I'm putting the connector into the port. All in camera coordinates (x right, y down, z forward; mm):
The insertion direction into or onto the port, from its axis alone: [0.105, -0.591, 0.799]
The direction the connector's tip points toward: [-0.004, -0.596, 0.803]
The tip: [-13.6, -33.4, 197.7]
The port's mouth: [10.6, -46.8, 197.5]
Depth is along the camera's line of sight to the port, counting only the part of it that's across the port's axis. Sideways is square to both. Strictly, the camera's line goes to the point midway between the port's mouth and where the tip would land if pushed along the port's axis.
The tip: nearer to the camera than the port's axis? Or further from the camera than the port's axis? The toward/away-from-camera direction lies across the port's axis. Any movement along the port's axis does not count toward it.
further

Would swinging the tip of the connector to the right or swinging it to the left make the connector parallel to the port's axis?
right

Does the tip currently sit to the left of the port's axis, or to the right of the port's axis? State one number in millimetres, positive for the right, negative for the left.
-20
